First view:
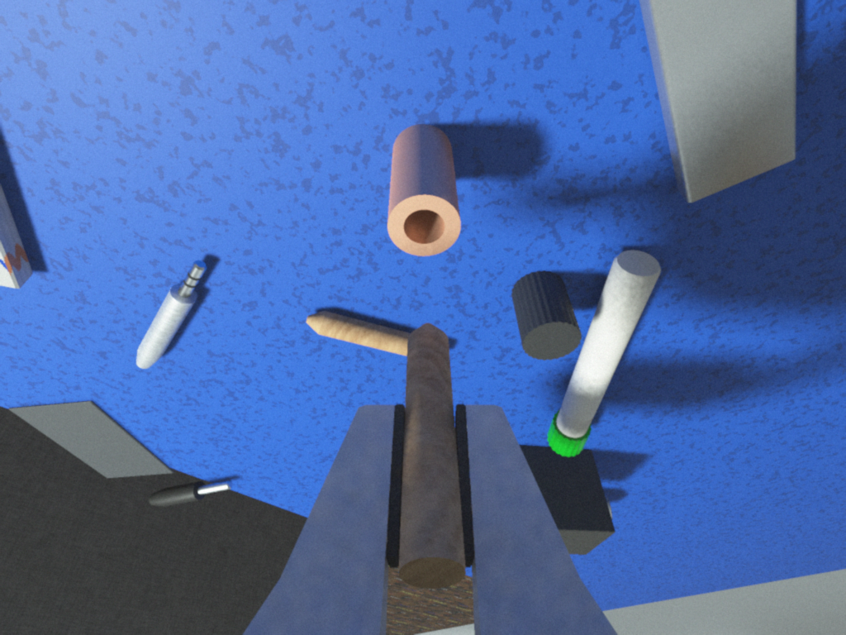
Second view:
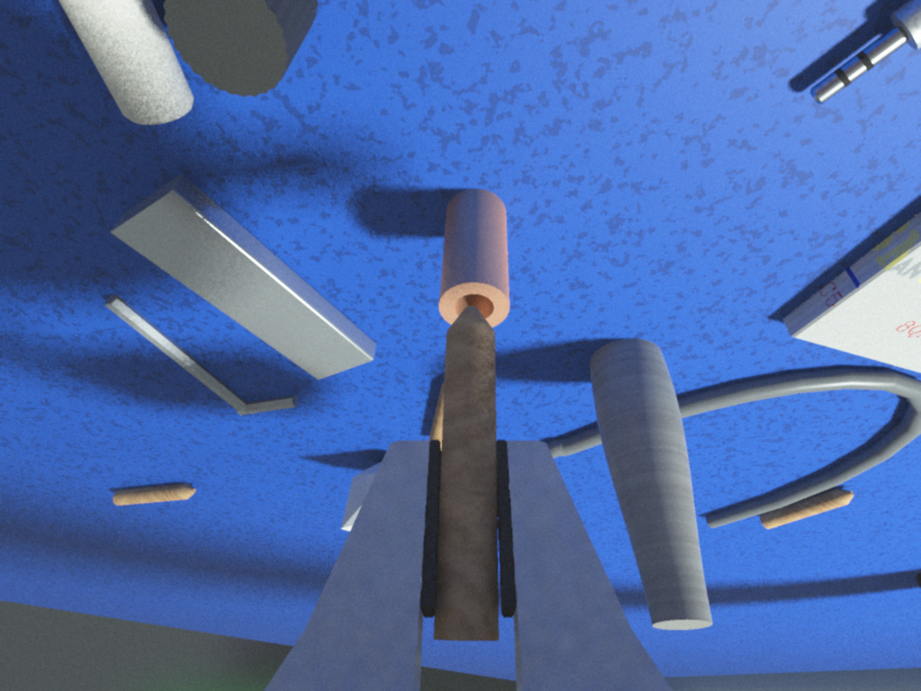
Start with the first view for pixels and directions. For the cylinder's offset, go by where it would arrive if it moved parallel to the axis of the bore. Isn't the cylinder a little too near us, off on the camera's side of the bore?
No

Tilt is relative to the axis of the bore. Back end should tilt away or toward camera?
away

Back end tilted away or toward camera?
toward

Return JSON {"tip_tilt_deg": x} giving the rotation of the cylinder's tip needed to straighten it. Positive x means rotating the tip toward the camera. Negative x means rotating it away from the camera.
{"tip_tilt_deg": 9}
